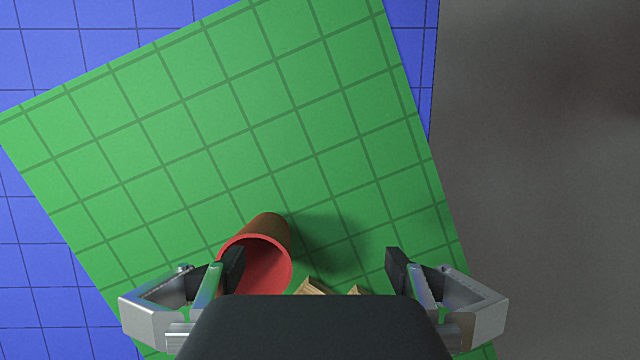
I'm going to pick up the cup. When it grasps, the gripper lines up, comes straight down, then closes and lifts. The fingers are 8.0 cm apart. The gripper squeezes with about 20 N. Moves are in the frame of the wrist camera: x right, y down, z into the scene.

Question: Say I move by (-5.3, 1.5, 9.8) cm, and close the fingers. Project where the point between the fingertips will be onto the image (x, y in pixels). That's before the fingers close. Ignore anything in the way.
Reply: (260, 243)

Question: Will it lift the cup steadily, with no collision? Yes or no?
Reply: Yes

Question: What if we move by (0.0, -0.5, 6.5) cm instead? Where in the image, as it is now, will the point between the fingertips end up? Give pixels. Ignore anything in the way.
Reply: (316, 228)

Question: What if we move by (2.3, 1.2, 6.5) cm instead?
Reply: (345, 249)

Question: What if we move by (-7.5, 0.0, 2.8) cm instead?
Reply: (206, 245)

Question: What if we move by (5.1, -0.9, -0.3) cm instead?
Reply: (404, 242)
